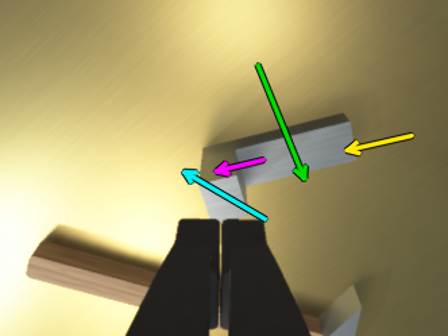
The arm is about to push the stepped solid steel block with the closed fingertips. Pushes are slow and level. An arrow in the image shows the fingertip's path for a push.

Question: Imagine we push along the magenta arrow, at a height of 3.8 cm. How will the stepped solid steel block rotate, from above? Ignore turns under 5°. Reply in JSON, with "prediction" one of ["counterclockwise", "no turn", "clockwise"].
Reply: {"prediction": "counterclockwise"}
